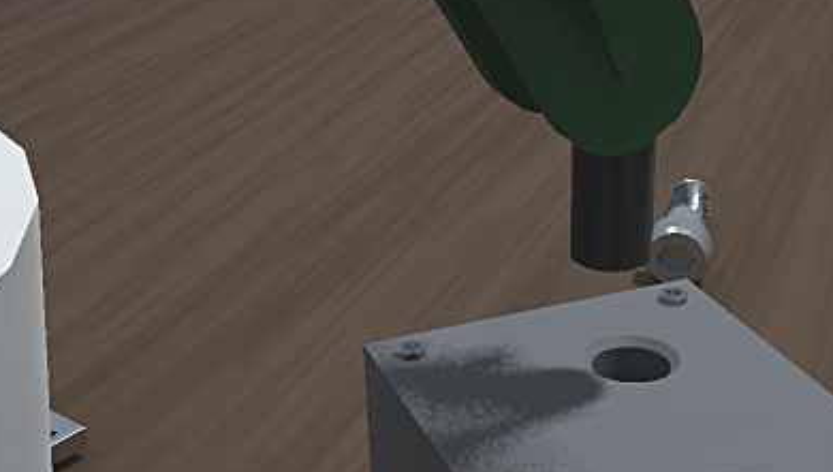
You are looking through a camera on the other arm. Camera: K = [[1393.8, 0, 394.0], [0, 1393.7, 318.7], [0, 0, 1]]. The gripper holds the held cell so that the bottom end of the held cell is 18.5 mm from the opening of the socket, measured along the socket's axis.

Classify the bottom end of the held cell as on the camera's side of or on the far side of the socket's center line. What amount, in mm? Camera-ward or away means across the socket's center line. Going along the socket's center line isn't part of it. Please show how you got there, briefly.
Lower end at (610, 258), socket at (631, 358)
Gap along the axis ≈ 18.5 mm
Pushed straight in, it lands at (606, 381)
Its miss has a component of 24.4 px towards the camera
Scale that way ≈ 3.61 px/mm
Offset = 24.4 / 3.61 = 6.8 mm
=> Camera's side, 6.8 mm
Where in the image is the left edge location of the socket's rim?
(591, 356)
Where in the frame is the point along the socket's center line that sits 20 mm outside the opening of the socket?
(636, 227)
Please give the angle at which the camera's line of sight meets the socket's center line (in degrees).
61 degrees
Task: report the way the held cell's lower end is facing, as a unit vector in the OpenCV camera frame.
[0.04, 0.91, 0.41]
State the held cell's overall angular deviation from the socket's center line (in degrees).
4 degrees
